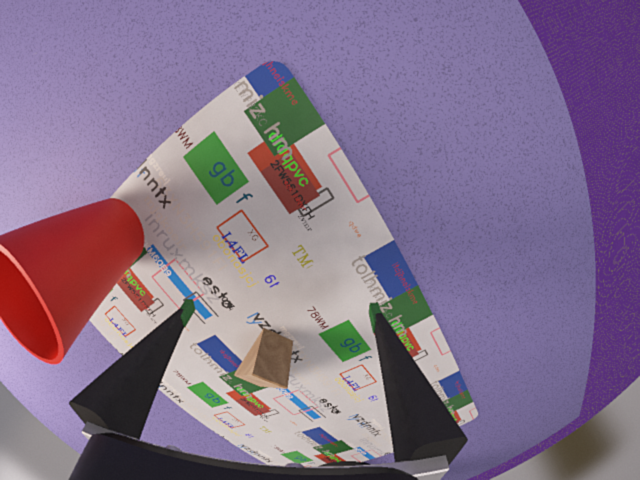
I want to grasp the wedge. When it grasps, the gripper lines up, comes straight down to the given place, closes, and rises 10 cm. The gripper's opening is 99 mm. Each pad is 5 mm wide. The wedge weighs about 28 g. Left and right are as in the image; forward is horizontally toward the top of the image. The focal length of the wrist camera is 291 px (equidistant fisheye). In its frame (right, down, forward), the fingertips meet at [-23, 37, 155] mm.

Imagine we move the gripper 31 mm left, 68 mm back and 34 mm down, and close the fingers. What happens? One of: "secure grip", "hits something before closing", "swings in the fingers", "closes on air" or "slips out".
secure grip
